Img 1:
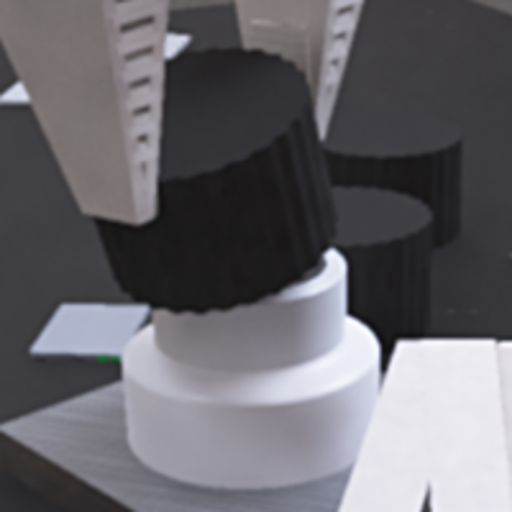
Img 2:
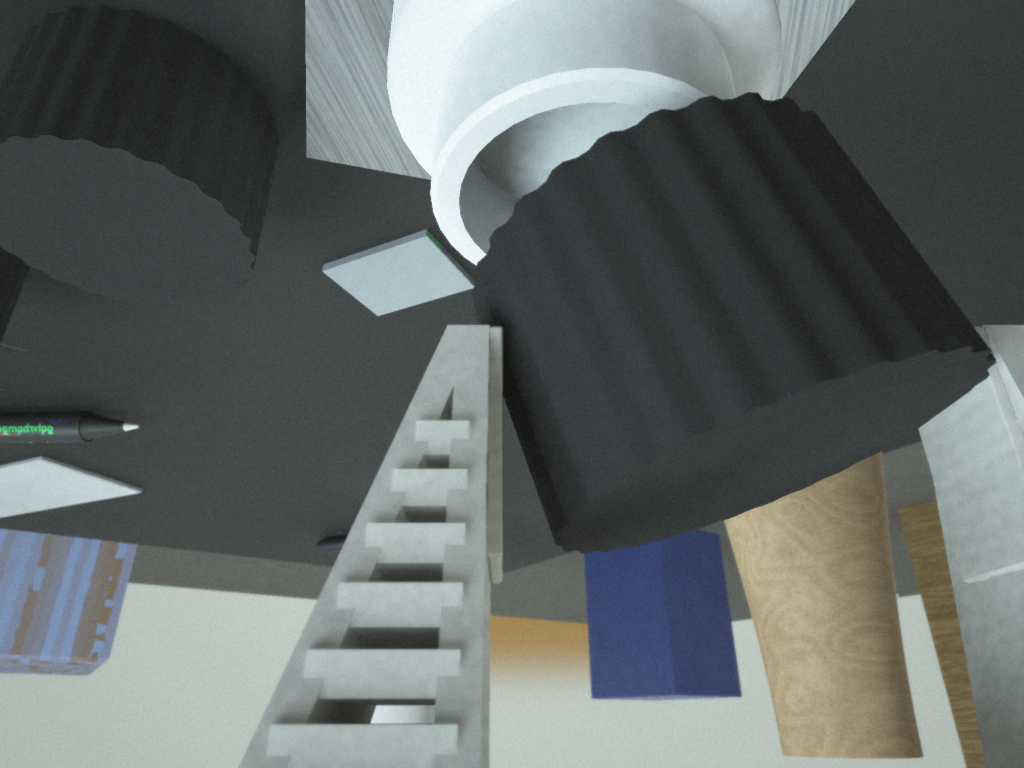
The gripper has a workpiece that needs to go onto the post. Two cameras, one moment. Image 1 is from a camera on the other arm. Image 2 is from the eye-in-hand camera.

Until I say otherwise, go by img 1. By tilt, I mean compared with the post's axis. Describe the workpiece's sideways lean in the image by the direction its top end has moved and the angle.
Left, 11°
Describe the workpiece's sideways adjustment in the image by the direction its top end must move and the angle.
Right, 11°
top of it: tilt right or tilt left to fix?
right
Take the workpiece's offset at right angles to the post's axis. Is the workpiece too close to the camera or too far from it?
Too close
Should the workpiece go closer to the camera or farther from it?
Farther
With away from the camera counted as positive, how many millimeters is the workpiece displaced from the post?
-5.8 mm
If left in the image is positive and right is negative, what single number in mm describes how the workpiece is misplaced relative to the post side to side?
+4.4 mm
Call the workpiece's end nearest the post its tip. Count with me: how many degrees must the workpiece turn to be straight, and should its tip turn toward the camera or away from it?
14 degrees, toward the camera.
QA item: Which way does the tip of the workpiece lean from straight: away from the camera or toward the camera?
The tip leans 14° away from the camera.
